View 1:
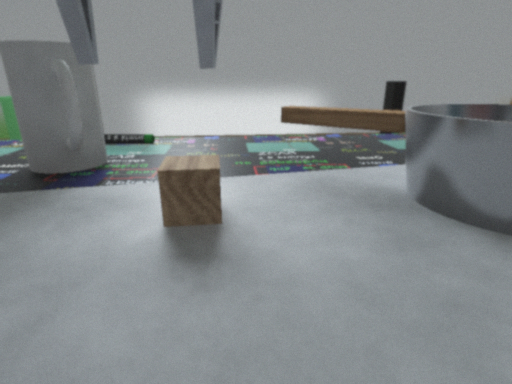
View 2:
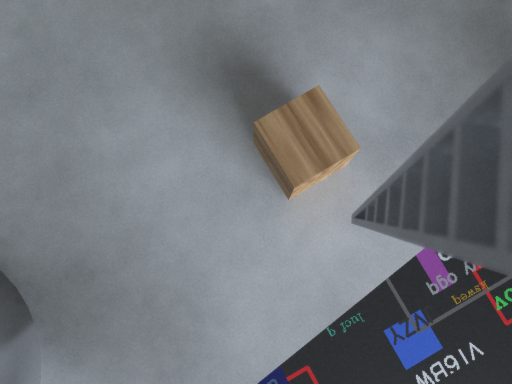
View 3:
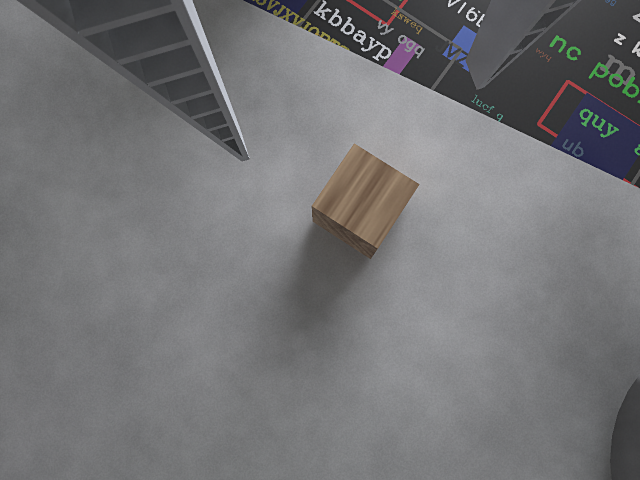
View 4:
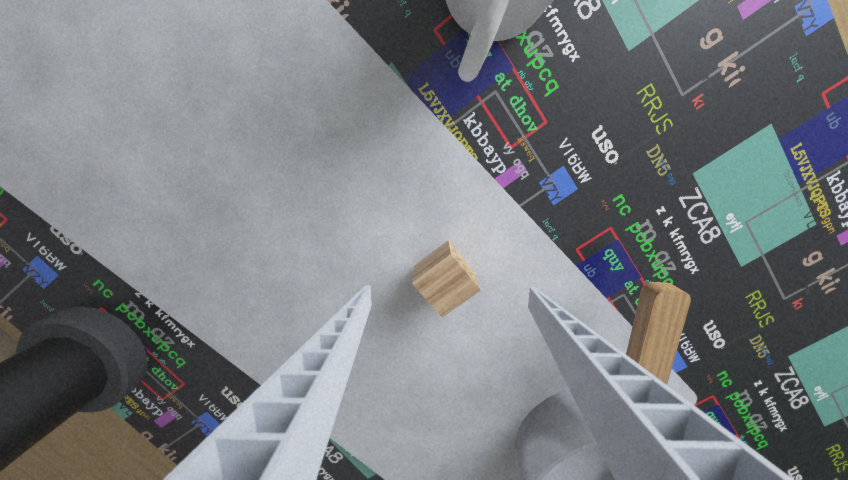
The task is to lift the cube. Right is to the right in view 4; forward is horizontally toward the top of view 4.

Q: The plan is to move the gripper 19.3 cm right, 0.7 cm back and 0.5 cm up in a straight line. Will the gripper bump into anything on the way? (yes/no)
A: no
